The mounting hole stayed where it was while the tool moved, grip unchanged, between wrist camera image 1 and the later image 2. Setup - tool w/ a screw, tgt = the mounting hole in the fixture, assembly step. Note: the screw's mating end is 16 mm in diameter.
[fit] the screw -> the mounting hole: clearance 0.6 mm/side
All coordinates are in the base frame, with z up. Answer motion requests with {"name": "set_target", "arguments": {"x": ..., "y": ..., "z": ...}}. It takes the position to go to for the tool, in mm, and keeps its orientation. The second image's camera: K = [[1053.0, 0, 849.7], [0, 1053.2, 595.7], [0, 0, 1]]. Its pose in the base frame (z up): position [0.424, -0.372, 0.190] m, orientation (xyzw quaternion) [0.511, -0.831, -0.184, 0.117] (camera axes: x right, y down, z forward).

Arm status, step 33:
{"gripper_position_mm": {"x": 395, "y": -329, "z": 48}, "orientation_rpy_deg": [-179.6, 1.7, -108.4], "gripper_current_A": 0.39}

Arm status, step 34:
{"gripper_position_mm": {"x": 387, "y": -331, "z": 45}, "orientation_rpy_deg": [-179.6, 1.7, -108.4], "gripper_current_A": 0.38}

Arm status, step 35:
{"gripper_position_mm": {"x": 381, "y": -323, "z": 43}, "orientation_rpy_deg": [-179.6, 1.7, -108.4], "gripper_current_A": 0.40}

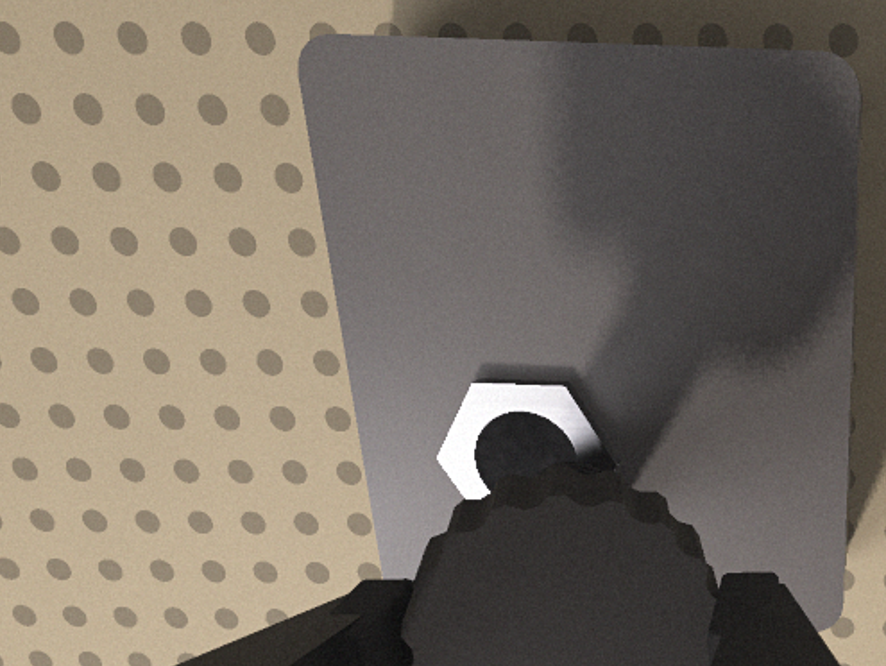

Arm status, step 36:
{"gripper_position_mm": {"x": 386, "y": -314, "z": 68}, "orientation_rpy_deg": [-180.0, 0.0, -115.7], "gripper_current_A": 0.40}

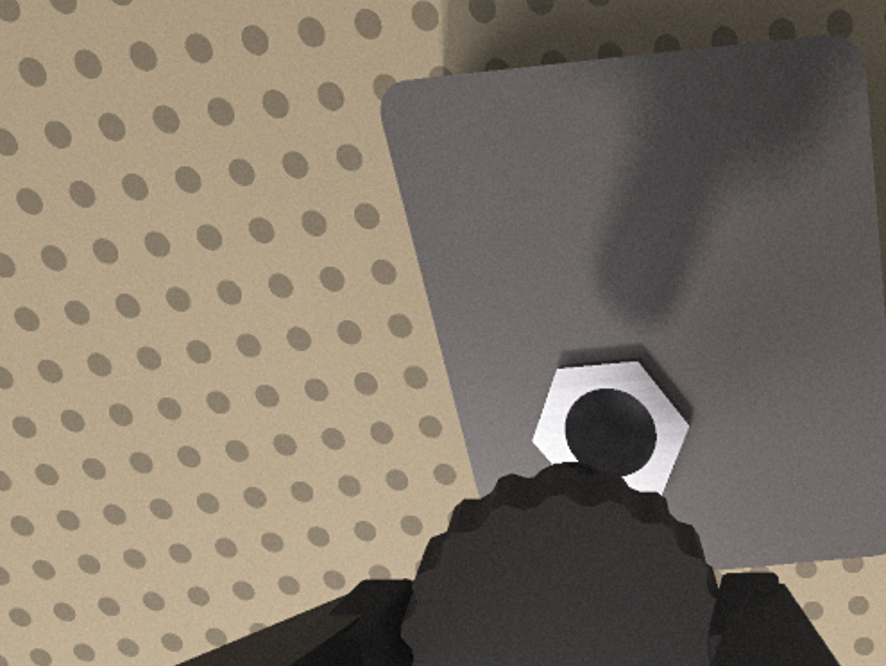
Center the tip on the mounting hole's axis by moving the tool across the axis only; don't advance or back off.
{"name": "set_target", "arguments": {"x": 389, "y": -316, "z": 68}}
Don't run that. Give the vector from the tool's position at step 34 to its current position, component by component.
{"x": -1, "y": 17, "z": 23}
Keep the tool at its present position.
{"name": "set_target", "arguments": {"x": 386, "y": -314, "z": 68}}
